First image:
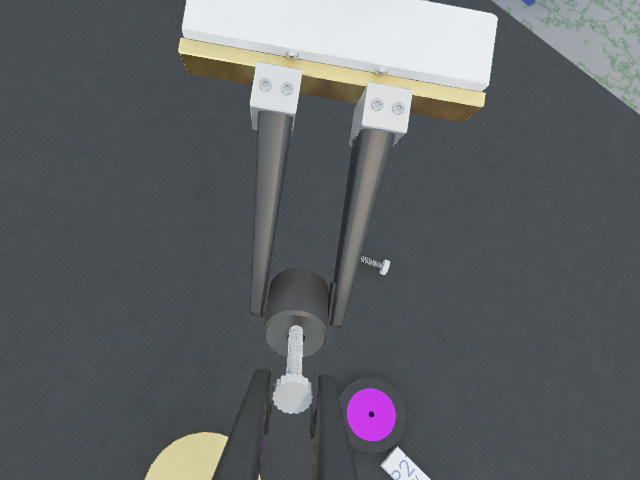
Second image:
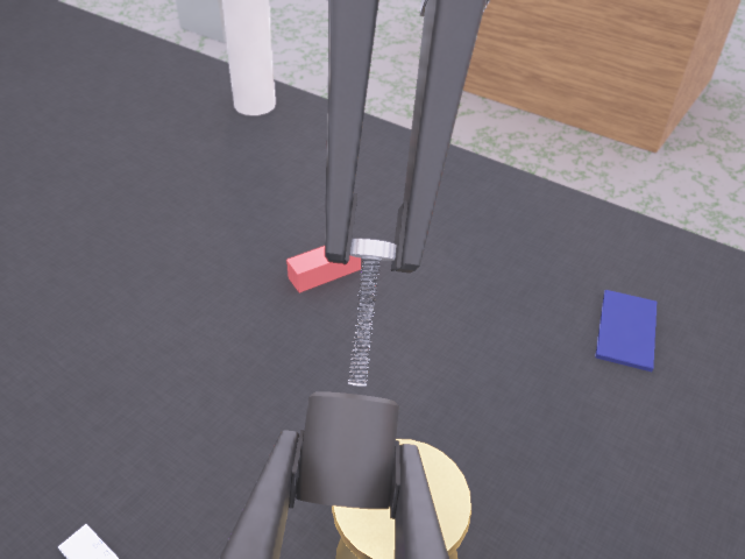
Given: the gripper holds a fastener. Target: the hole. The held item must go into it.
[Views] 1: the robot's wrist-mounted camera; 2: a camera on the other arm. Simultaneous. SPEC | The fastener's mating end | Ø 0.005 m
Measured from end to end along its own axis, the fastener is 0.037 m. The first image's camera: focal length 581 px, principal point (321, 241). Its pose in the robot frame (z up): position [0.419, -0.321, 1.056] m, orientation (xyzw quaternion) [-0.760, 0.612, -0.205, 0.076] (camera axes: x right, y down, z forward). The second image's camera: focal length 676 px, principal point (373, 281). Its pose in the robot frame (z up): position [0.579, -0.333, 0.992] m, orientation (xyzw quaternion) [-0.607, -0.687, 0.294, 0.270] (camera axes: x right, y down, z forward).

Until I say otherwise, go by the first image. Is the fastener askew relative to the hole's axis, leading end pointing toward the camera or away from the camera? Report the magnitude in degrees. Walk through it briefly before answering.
If it were straight, the fastener would be seen about 43° from end-on
It's seen about 32° from end-on
Its rear end leans 43 - 32 = 11° toward the camera, so its leading end points away from the camera
=> Away, 11°

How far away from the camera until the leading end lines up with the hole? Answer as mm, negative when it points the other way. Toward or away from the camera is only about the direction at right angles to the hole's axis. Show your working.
The first image: leading end at (296, 331), hole at (296, 337)
The second image: leading end at (357, 385), hole at (352, 397)
Let g be the gap along the axis, d the offset away from the first image's camera, and s the offset to the right in the first image
s ≈ -0.2 mm
In the first image it looks -2.3 mm out along the axis: 0.69 g + 0.72 d = -2.3
In the second image it looks 3.2 mm out along the axis: 1.0 g - 0.08 d + 0.01 s = 3.2
Solving: g = 2.7 mm, d = -5.8 mm
=> 5.8

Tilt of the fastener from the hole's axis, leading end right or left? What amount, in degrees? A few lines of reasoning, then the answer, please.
Leading end at (296, 331)
30 mm back along its center line: (293, 384)
If it were straight, that would be at (290, 397)
The difference has a component of 1.6 px right
At about 3.23 px/mm, that's 1.6 / 3.23 = 0.5 mm
Its rear end leans asin(0.5 / 30) = 1° that way, so its leading end points left
=> Left, 1°
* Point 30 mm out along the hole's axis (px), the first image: (290, 402)
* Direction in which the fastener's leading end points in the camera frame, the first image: [-0.01, -0.40, 0.92]
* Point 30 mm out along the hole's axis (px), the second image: (365, 286)
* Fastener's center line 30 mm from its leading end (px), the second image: (370, 268)
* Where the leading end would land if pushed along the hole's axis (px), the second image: (355, 395)
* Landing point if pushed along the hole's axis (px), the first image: (296, 325)
